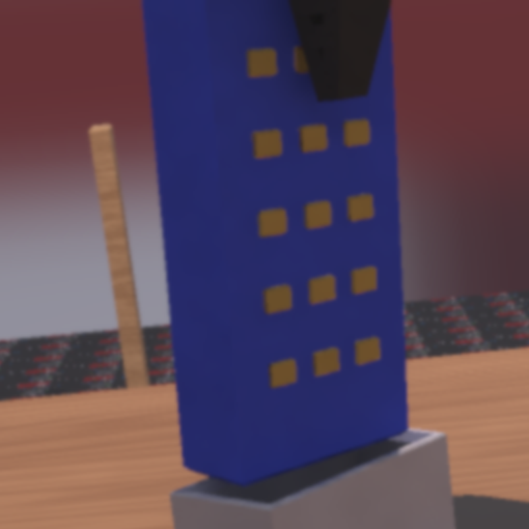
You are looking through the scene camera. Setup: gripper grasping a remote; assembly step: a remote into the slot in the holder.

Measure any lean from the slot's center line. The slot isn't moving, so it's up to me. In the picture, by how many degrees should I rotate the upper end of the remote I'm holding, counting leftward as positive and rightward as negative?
3°

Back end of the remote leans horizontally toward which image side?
Right

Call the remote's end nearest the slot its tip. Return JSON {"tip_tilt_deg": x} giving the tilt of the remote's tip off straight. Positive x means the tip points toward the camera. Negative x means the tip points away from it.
{"tip_tilt_deg": -2}

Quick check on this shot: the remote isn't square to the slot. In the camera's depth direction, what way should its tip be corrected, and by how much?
Toward the camera, 2°

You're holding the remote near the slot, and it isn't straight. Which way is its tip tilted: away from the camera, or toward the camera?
away

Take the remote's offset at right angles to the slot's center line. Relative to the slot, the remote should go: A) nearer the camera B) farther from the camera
A

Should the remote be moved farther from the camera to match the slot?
No

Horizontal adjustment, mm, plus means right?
2.1 mm

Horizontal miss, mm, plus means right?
-2.1 mm

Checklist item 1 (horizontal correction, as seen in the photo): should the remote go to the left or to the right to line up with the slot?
Right
